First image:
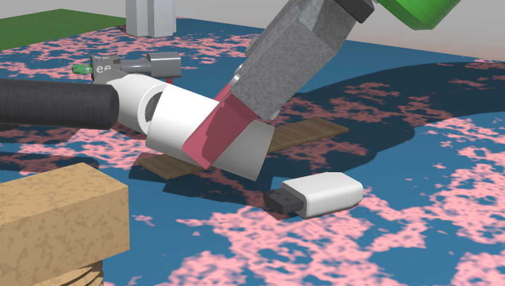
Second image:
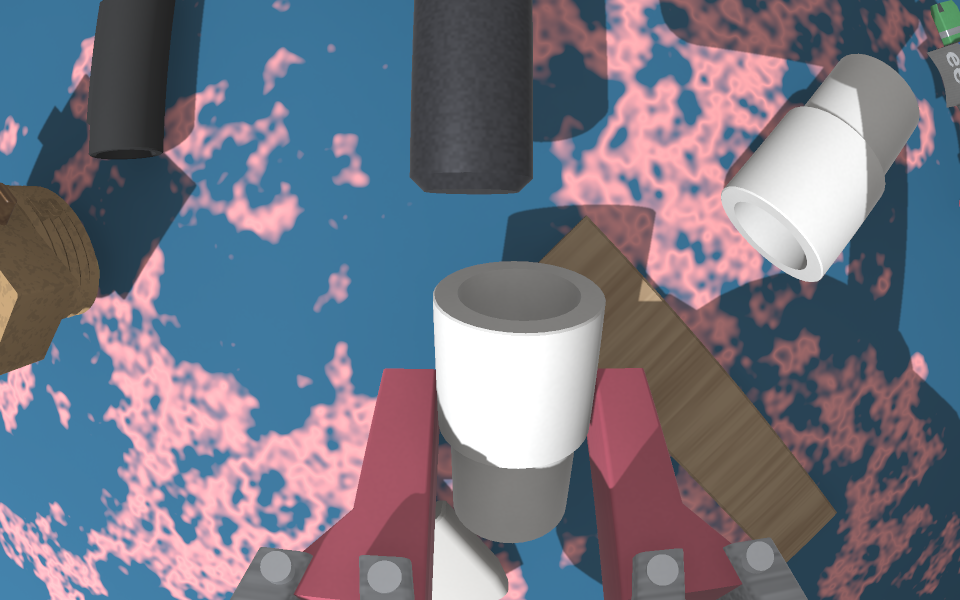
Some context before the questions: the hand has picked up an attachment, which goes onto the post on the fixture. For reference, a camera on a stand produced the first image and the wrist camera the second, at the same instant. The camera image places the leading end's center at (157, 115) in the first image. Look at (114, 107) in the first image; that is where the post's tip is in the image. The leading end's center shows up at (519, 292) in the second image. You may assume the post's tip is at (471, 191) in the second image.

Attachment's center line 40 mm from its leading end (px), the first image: (252, 149)
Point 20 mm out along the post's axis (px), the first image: (165, 110)
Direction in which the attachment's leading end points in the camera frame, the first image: [-0.94, -0.34, -0.02]
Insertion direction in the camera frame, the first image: [-0.99, -0.06, 0.09]
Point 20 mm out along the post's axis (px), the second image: (470, 329)
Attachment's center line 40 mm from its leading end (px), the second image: (510, 480)
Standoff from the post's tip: 15 mm
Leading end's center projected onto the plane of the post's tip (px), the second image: (520, 194)
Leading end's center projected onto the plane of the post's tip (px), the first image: (120, 113)
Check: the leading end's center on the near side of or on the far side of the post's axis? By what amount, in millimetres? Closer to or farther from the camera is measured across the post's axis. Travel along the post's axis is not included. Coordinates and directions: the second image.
Far side, 5 mm
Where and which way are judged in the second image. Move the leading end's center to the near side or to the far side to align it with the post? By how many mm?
Near side, 5 mm
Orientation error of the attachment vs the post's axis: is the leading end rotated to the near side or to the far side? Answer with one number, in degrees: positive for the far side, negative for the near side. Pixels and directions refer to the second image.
-17
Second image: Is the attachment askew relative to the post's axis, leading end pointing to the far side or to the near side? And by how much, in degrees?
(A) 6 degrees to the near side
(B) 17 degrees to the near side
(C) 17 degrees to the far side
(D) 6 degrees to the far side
B
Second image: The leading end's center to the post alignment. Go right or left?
Left
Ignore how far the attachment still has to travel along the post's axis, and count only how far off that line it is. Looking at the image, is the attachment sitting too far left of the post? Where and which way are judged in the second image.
No
